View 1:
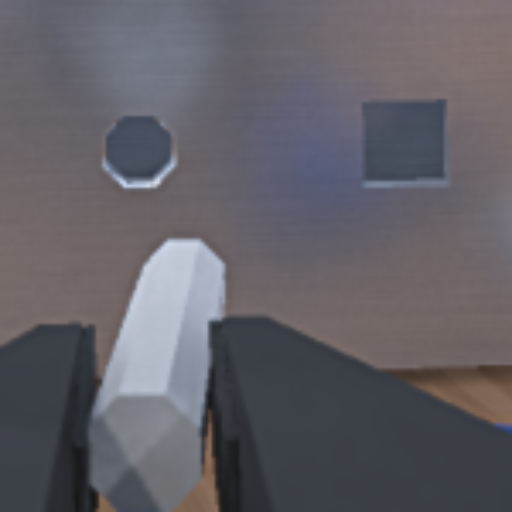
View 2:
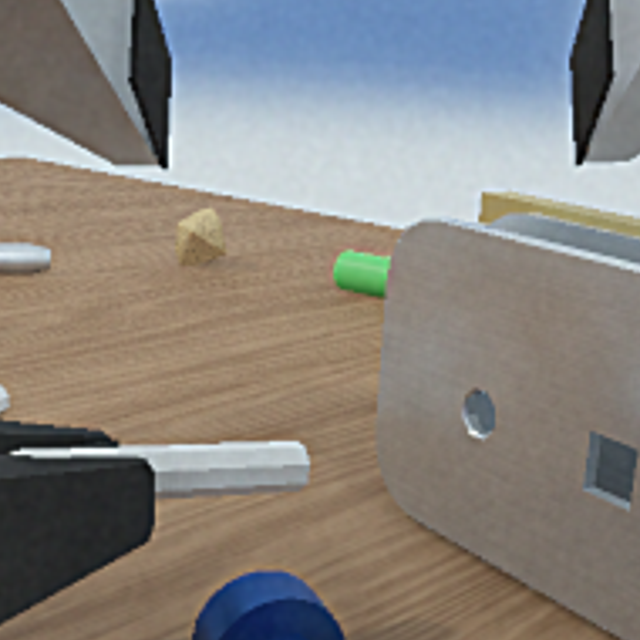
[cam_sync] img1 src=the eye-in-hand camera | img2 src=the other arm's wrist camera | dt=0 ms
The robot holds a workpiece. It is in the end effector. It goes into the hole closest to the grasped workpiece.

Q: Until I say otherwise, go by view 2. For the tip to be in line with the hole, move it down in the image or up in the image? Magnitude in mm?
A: Up, 3 mm
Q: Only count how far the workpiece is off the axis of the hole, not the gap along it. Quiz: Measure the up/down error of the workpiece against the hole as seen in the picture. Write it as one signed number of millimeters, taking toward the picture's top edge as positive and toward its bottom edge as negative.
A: -3 mm
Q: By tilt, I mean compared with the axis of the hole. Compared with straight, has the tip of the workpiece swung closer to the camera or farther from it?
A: closer
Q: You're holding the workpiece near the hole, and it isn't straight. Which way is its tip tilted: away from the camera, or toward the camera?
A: toward
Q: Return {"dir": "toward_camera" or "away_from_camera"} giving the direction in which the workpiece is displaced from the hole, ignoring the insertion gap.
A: {"dir": "toward_camera"}
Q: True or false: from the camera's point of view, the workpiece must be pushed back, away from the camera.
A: True
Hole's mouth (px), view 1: (139, 150)
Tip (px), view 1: (184, 282)
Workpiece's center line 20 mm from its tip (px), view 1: (169, 346)
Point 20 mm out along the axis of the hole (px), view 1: (139, 199)
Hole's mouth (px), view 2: (479, 413)
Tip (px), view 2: (297, 466)
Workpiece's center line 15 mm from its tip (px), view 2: (207, 470)
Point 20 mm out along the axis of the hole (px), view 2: (385, 428)
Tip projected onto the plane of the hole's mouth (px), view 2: (492, 431)
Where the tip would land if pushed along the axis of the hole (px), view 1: (173, 168)
